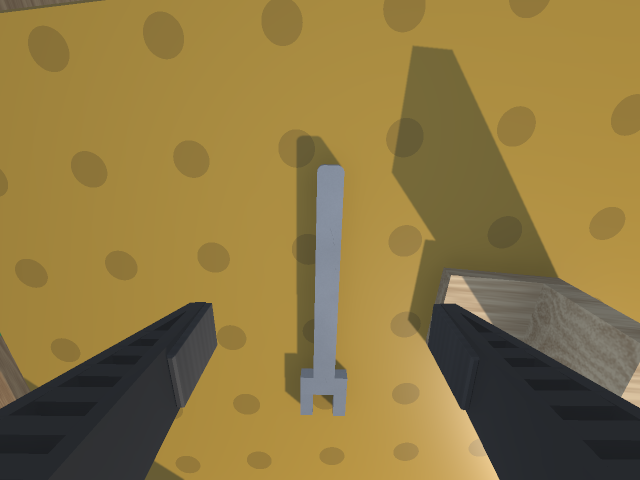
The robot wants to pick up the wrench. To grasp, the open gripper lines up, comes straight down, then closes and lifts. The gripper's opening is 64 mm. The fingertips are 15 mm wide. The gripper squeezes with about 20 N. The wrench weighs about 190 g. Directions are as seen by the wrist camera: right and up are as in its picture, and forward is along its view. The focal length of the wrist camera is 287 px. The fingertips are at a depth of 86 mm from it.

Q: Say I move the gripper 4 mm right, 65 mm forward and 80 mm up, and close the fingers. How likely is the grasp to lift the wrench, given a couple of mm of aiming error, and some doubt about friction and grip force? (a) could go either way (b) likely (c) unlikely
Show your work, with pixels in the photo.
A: Open fingertips: (267, 135) and (389, 135)
Their height above the table: 5 mm
Way in: clear.
Between the pads: nothing. They close 8 mm to the side of it.
Answer: c

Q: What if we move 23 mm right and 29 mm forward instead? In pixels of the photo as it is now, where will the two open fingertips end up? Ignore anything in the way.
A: (298, 302) and (459, 303)

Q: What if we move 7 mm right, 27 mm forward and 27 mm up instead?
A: (259, 235) and (422, 236)

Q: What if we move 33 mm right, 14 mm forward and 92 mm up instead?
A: (324, 48) and (508, 47)

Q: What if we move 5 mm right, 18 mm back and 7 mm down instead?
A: (209, 376) and (480, 378)

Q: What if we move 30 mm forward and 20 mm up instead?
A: (242, 253) and (401, 253)

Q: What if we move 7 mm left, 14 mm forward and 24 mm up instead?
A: (210, 242) and (395, 243)
